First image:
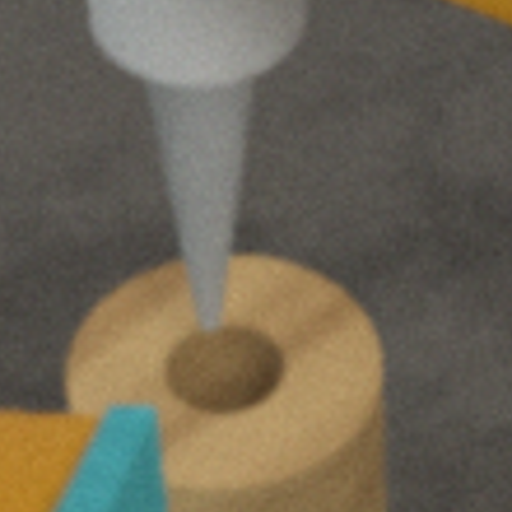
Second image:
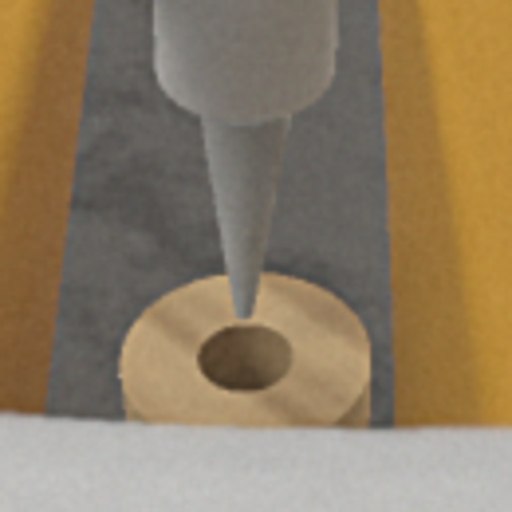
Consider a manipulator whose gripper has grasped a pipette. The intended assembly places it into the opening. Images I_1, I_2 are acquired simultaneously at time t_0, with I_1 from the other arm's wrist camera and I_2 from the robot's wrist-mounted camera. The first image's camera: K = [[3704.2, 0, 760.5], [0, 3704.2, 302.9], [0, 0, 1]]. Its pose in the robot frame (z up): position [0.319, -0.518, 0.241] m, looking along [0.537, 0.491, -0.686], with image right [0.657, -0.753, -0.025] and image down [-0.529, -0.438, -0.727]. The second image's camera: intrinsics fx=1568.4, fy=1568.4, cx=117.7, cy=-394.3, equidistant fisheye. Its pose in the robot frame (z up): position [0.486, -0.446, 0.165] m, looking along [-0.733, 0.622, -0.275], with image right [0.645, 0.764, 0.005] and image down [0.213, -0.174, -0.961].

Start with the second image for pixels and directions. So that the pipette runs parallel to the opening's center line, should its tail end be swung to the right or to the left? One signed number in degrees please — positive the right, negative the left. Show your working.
Leading end at x=244, y=313
20 mm back along its center line: x=245, y=125
If it were straight, that would be at x=235, y=121
The difference has a component of 10.0 px to the right
At about 14.09 px/mm, that's 10.0 / 14.09 = 0.7 mm
Its tail end leans asin(0.7 / 20) = 2° that way, so its leading end points to the left
Answer: -2

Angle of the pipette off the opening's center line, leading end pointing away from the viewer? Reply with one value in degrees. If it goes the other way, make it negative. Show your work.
If it were straight, the pipette would be seen about 44° from end-on
It's seen about 42° from end-on
Its tail end leans 44 - 42 = 2° toward the viewer, so its leading end points away from the viewer
Answer: 2

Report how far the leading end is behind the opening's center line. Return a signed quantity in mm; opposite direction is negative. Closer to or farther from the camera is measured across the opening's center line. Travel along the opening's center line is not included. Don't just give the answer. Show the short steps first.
The second image: leading end at x=244, y=313, opening at x=245, y=357
The first image: leading end at x=209, y=321, opening at x=224, y=368
Let g be the gap along the axis, d the offset away from the second image's camera, and s the offset to the right in the second image
s ≈ 0.0 mm
In the second image it looks 3.6 mm out along the axis: 0.67 g + 0.74 d = 3.6
In the first image it looks -0.8 mm across the axis (right is positive): -1.0 d + 0.04 s = -0.8
Solving: g = 4.5 mm, d = 0.8 mm
Answer: 0.8
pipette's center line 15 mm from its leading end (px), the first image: x=202, y=147
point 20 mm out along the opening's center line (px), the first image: x=208, y=148
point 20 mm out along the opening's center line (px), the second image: x=237, y=174
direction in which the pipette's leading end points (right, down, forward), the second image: [0.04, 0.93, 0.37]
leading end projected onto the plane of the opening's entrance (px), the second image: x=245, y=350
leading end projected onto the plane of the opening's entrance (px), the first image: x=212, y=368

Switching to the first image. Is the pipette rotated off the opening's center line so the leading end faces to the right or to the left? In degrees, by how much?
2° left

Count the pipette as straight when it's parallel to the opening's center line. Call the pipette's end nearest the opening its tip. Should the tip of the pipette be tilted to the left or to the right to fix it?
The tip should be tilted to the right.

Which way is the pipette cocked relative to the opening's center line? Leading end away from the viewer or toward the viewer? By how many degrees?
2° toward
